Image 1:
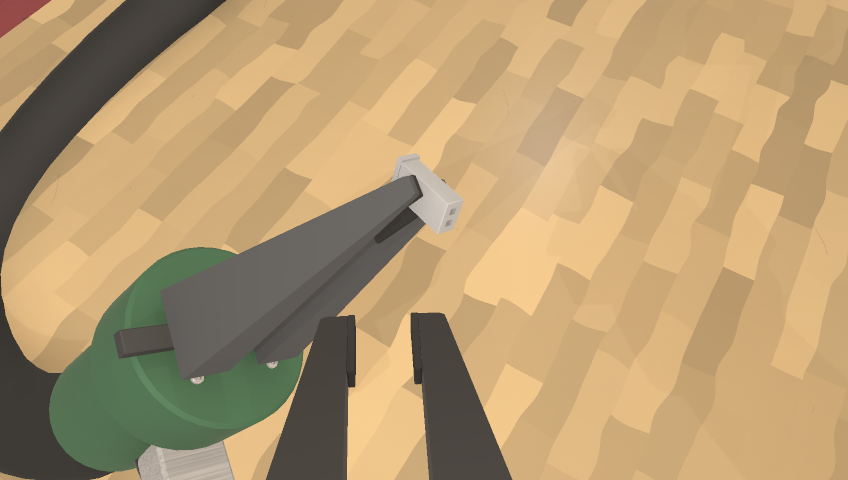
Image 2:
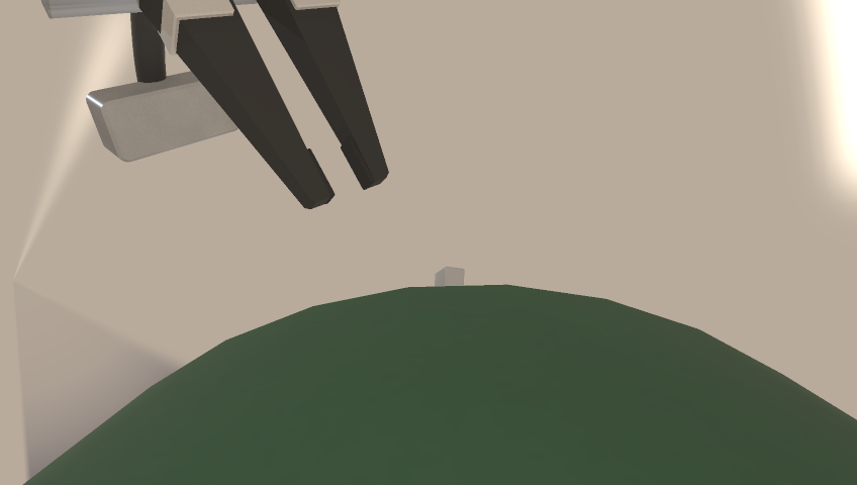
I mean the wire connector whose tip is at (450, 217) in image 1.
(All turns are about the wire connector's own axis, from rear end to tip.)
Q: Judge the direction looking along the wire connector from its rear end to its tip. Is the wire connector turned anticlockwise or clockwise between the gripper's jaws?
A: Clockwise

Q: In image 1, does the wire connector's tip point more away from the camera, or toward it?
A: Toward

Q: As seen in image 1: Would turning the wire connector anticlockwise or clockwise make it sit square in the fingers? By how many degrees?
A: 17.2° clockwise

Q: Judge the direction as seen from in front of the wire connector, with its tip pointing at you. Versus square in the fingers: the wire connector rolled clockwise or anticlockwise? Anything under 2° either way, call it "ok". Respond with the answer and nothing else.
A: Anticlockwise
